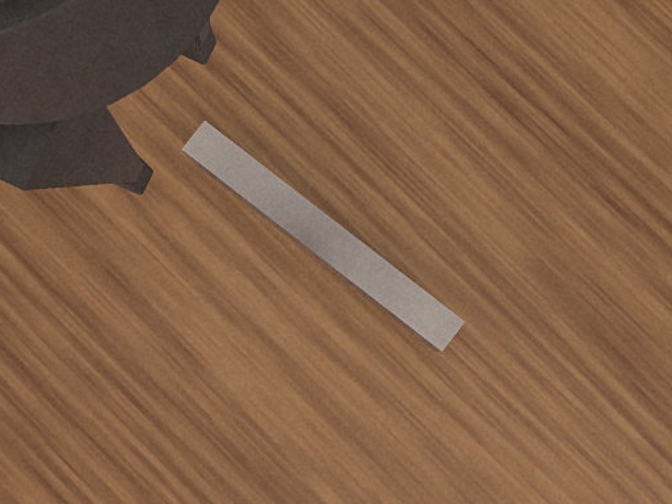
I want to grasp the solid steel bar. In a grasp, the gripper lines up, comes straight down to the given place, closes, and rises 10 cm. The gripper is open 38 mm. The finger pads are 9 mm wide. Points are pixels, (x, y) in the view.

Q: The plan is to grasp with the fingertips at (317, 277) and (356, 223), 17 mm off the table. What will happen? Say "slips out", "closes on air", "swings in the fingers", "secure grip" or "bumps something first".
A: secure grip
